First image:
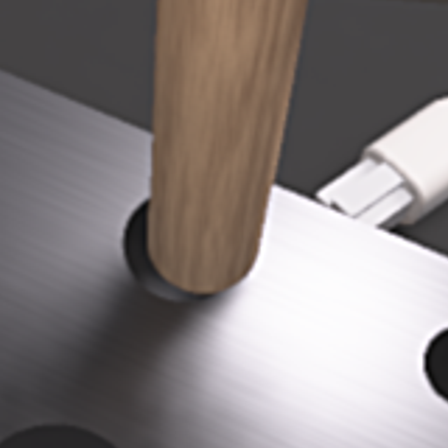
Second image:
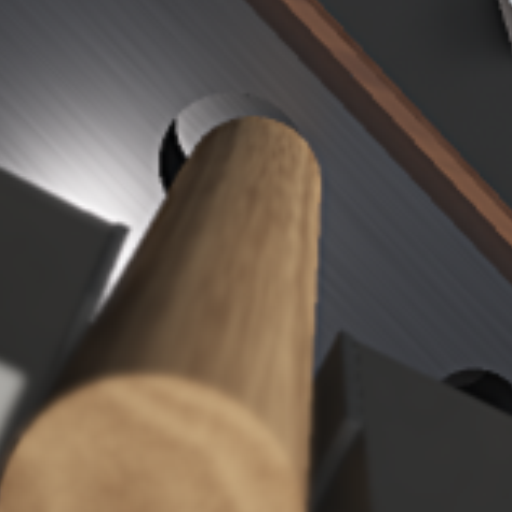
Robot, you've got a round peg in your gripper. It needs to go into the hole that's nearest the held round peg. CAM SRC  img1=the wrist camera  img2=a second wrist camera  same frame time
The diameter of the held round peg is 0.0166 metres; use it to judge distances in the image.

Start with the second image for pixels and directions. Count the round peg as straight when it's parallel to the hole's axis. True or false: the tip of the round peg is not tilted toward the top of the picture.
True

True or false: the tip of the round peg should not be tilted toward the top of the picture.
False

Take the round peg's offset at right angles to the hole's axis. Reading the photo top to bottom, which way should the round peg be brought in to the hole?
Toward the top

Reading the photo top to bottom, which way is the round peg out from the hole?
Toward the bottom

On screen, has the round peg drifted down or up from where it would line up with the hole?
Down

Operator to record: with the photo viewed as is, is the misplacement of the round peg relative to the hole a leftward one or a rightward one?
Rightward

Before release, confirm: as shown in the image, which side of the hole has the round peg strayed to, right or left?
Right

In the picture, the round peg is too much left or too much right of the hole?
Too much right
